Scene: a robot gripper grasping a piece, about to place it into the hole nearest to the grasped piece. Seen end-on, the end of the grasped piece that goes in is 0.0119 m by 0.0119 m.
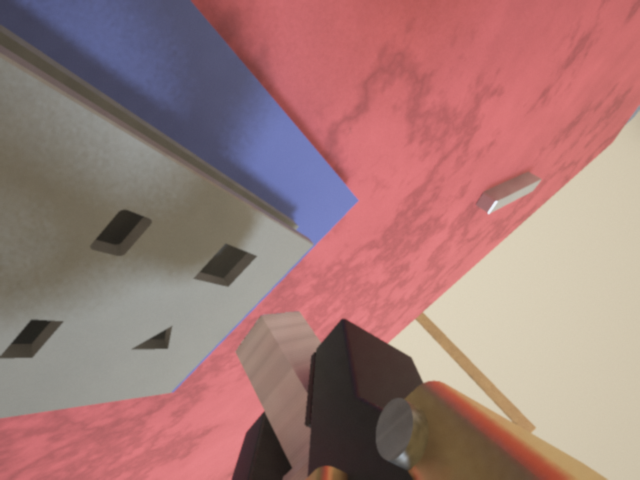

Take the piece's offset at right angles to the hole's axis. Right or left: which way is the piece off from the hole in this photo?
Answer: It's off to the right.
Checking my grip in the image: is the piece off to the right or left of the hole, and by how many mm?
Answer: Right, 0.7 mm
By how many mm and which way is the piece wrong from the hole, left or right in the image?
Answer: 0.7 mm right
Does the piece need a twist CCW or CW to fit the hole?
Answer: It needs a 15.0° twist CW.
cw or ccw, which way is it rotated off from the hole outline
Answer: ccw
